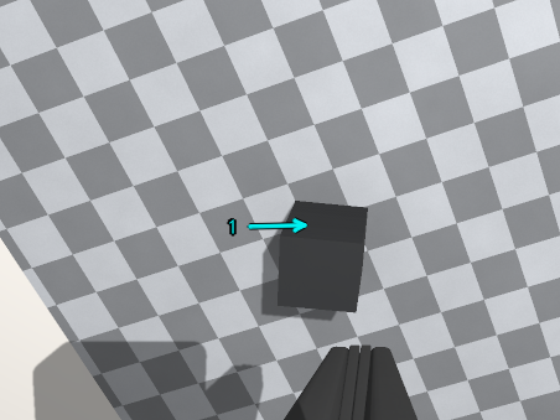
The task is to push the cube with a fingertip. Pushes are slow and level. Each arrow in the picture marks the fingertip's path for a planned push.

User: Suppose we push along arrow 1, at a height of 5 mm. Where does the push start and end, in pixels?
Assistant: From [250, 226] to [304, 225]

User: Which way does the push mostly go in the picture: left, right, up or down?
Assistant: right

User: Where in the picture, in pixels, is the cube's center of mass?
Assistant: [324, 254]

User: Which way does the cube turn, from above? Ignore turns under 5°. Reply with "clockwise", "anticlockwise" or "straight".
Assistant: clockwise
